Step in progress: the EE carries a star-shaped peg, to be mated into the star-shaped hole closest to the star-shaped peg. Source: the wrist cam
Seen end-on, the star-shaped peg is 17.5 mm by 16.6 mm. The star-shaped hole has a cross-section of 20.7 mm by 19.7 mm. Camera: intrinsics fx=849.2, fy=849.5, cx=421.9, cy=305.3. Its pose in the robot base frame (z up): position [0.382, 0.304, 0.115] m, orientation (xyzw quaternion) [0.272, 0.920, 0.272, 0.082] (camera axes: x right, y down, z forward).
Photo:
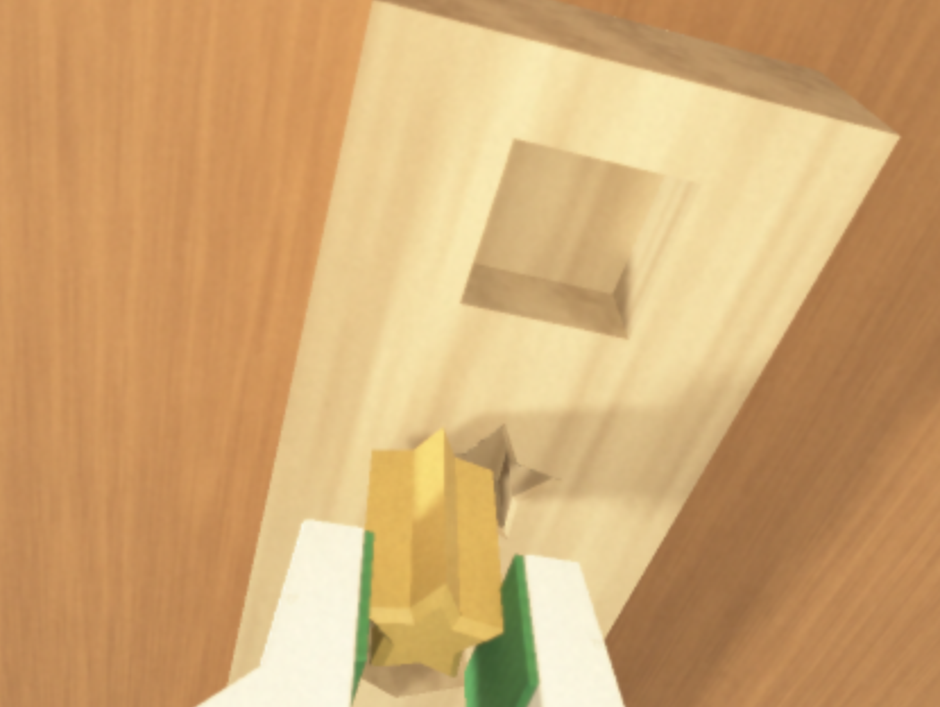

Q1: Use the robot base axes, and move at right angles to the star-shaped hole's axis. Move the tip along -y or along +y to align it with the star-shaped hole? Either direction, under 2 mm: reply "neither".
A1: +y

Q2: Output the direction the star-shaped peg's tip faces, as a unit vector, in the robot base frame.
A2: [0.00, 0.01, -1.00]

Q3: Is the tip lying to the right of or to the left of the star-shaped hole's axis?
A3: Left

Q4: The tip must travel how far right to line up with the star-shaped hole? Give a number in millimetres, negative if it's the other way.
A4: 7

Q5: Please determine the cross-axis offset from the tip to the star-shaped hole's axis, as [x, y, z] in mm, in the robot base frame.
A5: [-3.9, 8.2, 0.0]

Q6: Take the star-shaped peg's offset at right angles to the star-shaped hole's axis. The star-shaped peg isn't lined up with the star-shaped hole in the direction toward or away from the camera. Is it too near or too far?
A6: Too near

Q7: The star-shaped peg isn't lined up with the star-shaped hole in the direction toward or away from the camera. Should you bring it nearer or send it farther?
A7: Farther

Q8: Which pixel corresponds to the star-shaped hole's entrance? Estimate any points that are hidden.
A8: [480, 485]

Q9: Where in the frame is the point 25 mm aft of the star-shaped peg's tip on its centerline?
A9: [427, 616]

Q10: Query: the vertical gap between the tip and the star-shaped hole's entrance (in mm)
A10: 1 mm

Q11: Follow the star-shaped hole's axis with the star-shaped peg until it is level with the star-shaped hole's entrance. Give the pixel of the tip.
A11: [427, 461]

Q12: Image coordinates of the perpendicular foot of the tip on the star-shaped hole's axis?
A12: [480, 492]

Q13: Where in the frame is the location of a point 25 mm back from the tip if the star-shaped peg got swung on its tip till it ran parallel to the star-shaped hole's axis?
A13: [428, 616]
